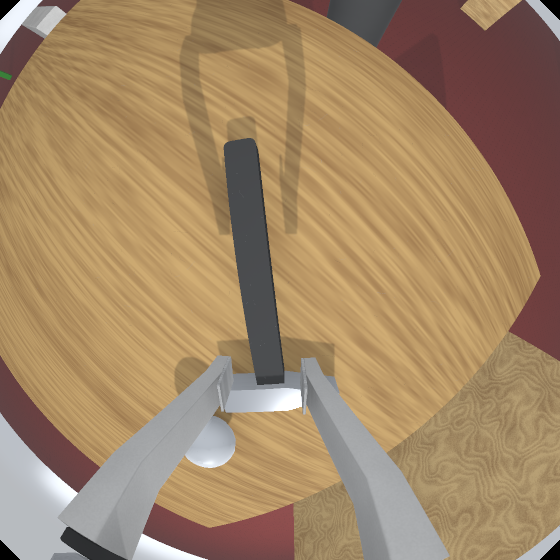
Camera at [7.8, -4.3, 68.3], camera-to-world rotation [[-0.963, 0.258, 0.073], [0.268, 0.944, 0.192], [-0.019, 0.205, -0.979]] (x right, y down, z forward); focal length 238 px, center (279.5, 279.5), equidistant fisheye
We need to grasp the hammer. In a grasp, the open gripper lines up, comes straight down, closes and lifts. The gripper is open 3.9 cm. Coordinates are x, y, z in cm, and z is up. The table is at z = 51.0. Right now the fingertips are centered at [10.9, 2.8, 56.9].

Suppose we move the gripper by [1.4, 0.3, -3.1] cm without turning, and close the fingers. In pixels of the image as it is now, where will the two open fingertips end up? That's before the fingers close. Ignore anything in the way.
[224, 352] and [279, 354]

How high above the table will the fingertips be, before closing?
2.7 cm

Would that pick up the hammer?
No
